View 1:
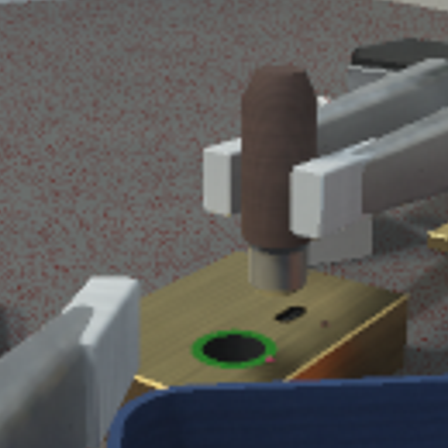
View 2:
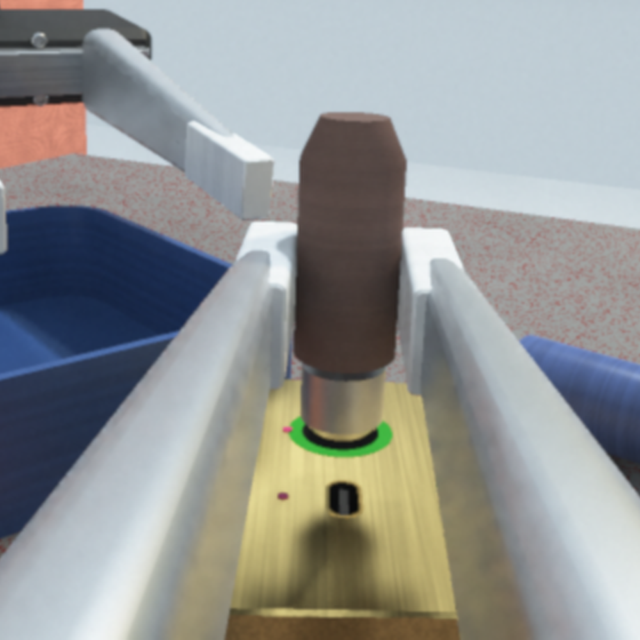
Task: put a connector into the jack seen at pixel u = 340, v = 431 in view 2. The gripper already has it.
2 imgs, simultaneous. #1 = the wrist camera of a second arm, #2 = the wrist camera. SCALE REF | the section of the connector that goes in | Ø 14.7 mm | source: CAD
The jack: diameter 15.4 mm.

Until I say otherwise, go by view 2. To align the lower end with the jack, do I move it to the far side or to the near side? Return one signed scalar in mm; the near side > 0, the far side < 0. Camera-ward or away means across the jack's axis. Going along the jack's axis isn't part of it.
-17
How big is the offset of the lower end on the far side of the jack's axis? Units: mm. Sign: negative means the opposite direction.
-17
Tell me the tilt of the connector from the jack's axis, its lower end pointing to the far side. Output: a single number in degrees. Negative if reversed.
0
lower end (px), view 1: (277, 288)
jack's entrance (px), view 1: (233, 348)
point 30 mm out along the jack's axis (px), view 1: (232, 230)
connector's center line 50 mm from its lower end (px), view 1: (280, 90)
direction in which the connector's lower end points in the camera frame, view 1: [-0.02, 0.93, 0.38]
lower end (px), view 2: (341, 426)
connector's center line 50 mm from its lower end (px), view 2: (353, 146)
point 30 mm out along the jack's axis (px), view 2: (346, 287)
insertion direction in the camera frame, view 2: [-0.04, 0.97, 0.24]
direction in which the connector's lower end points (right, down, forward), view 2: [-0.04, 0.97, 0.24]
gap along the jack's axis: 10 mm
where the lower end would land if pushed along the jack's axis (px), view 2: (338, 477)
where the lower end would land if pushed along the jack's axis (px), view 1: (277, 324)
